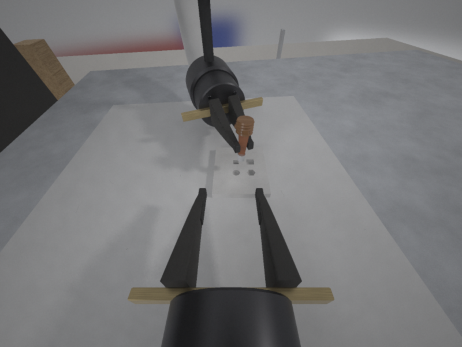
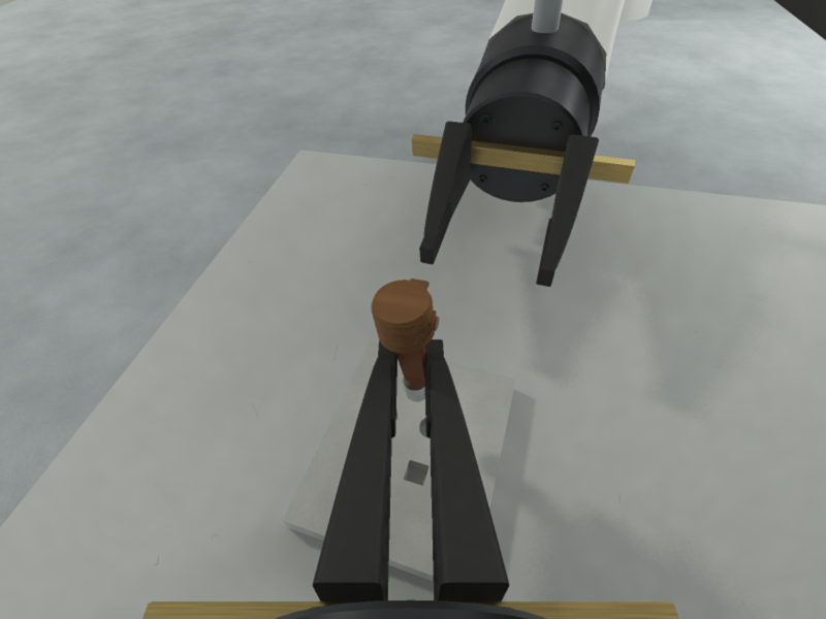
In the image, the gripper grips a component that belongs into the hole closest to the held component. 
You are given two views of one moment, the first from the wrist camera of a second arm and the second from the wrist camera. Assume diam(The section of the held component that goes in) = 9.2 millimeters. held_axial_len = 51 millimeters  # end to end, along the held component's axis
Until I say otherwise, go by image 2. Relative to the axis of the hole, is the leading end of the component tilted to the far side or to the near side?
far side
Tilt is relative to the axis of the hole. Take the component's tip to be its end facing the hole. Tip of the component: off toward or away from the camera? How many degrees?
Away, 1.8°
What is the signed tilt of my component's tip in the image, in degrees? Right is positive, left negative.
4.5°
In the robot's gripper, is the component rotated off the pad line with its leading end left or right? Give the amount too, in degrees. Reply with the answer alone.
right, 6.0 degrees
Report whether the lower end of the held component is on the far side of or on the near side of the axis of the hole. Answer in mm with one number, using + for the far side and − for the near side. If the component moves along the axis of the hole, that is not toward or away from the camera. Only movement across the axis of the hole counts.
2
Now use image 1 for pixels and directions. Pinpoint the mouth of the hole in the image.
(236, 172)
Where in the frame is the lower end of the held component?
(240, 159)
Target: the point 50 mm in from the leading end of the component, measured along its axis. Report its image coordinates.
(245, 120)
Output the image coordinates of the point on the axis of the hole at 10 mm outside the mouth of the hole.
(236, 167)
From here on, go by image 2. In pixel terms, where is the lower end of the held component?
(417, 391)
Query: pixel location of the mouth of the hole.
(430, 427)
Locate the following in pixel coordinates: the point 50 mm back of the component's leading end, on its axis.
(401, 303)
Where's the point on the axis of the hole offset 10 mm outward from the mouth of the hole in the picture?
(431, 415)
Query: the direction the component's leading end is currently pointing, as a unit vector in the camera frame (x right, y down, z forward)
[0.10, 0.65, 0.75]
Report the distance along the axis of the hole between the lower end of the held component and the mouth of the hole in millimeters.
24 mm
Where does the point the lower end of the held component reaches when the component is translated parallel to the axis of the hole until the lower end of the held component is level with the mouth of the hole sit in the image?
(418, 422)
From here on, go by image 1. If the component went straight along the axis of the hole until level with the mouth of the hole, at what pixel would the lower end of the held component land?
(240, 172)
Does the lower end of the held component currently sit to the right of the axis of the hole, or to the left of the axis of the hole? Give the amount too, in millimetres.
right, 5 mm
